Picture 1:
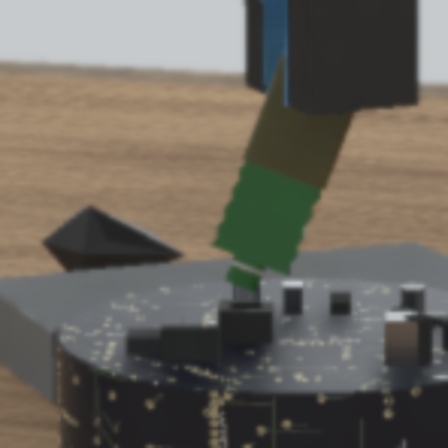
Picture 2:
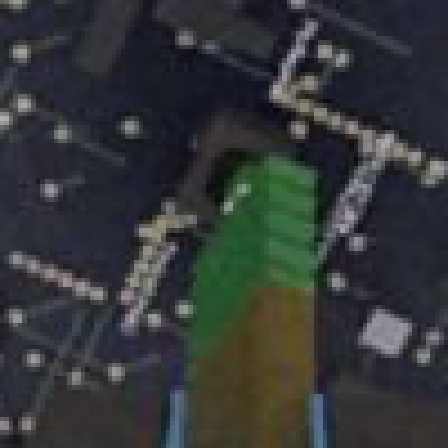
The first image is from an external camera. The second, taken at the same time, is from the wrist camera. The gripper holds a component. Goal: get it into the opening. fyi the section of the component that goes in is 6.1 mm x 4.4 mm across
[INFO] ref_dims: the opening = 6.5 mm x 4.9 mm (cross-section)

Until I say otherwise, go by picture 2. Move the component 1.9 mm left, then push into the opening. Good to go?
Not yet. Swing the component's back end 22 deg closer to the camera, pivoting on its leading end. Roll it 3 deg counterclockwise, as seen from its back end. Then make that move, and guide it straight in.
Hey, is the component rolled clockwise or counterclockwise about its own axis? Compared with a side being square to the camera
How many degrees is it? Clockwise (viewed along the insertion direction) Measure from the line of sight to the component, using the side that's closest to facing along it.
26 deg clockwise
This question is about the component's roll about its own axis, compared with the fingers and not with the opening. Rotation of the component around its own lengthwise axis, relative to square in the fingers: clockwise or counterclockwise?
Clockwise
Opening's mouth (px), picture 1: (246, 305)
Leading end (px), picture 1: (240, 286)
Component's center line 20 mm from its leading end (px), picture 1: (280, 182)
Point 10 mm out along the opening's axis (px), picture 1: (246, 251)
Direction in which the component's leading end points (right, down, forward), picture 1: [-0.36, 0.92, 0.13]
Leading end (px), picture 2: (254, 186)
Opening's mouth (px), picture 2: (234, 179)
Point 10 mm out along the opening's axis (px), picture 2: (233, 211)
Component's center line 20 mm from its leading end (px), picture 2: (248, 334)
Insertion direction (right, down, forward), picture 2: [-0.01, -0.33, 0.95]
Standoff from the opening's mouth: 3.3 mm
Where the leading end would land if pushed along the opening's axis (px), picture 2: (254, 176)
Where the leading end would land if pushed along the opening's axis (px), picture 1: (240, 303)
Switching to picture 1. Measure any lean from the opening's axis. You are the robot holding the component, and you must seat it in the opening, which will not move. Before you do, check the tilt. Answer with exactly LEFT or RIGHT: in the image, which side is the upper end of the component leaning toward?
RIGHT
